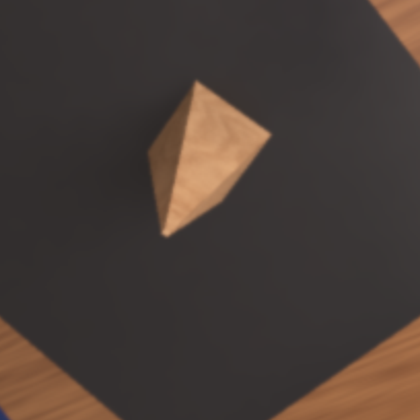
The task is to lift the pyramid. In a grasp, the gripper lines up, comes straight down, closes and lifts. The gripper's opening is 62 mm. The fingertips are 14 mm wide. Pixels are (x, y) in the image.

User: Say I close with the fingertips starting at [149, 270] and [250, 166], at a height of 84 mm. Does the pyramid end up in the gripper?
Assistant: Yes
